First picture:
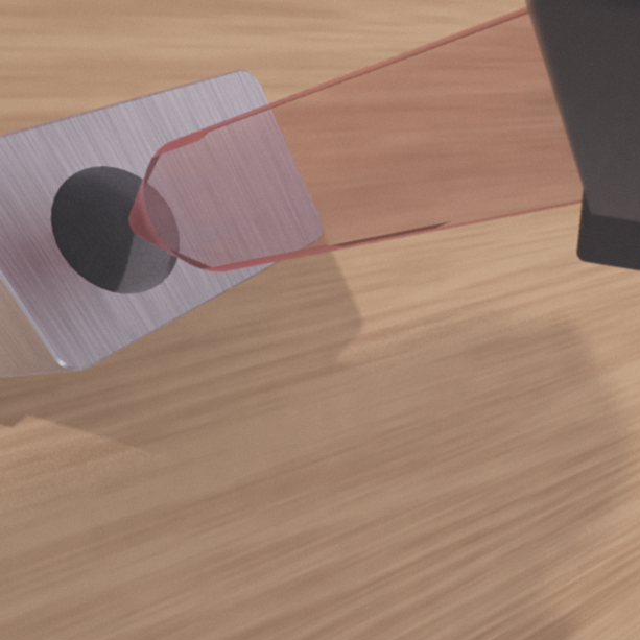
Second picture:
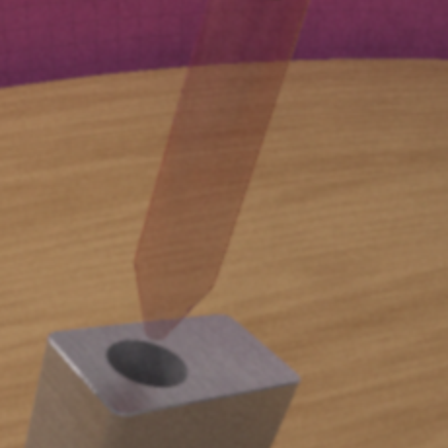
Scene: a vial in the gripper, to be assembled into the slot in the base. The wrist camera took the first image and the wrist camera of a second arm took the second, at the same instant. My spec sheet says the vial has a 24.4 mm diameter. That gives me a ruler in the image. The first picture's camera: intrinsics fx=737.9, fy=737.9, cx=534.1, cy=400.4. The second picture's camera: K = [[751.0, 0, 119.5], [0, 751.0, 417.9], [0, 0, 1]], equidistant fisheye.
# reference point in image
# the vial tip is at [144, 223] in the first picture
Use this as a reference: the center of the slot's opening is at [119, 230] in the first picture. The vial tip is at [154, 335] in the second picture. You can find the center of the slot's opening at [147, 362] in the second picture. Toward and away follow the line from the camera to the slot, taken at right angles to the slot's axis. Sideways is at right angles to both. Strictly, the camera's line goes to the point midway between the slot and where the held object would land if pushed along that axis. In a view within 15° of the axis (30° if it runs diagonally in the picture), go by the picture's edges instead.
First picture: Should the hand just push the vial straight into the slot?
Yes. It's lined up and straight, so push it straight in.
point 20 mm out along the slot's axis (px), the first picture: [174, 215]
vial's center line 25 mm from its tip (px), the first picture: [219, 202]
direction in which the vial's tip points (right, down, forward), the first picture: [-0.84, 0.02, 0.55]
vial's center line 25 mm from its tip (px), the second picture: [177, 261]
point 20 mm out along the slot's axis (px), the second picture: [164, 306]
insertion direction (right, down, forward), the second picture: [-0.23, 0.79, 0.57]
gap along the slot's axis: 10.1 mm
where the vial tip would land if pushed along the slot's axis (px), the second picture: [146, 362]
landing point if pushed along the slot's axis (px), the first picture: [117, 230]
